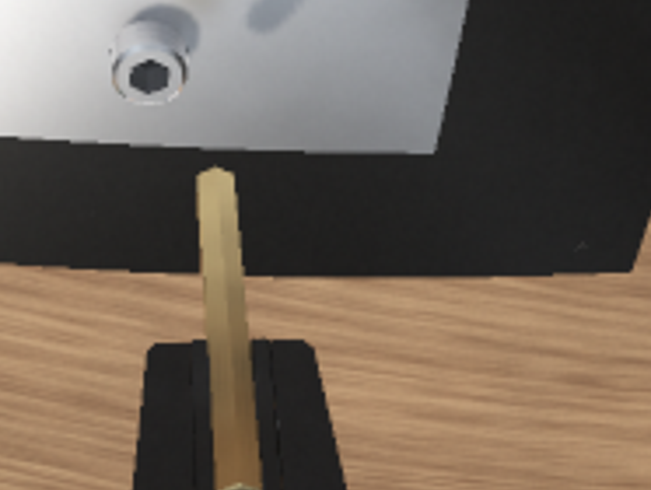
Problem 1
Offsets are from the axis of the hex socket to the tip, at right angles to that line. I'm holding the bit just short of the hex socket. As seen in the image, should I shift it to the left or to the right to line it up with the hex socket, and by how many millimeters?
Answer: To the left, 4.5 mm
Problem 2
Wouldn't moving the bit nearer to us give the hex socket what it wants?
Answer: Yes
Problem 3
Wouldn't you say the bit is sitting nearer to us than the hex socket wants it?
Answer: No
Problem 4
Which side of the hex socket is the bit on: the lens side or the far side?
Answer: the far side
